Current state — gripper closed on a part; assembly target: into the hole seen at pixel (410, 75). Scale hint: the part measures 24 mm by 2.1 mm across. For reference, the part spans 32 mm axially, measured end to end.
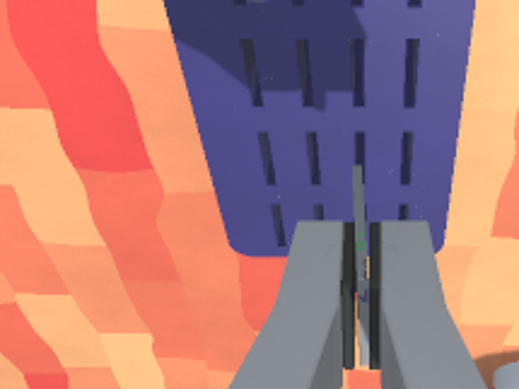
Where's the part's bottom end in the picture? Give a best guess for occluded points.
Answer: (357,206)
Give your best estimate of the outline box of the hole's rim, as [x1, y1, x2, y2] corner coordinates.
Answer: [403, 39, 418, 108]
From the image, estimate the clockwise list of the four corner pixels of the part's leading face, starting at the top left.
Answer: (351,165), (361,164), (363,245), (354,245)
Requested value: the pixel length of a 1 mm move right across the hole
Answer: 4.1
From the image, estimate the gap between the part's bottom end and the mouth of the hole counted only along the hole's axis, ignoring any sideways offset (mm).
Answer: 29
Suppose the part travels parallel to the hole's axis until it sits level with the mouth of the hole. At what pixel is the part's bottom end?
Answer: (360,106)
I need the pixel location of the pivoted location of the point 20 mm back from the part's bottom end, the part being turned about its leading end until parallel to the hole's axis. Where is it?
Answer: (355,291)
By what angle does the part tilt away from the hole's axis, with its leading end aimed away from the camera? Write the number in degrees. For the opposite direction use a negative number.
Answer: 15
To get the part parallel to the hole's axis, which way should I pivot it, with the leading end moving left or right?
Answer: right
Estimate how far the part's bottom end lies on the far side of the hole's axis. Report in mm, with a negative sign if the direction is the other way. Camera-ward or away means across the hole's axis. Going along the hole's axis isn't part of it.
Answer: 12
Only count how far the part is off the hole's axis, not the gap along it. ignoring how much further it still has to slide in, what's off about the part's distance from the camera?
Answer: it's too far
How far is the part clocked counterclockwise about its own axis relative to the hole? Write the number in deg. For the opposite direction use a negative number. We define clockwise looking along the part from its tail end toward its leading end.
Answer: 0
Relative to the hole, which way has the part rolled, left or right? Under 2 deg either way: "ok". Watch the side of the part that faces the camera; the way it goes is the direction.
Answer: ok
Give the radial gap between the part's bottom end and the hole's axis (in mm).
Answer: 17
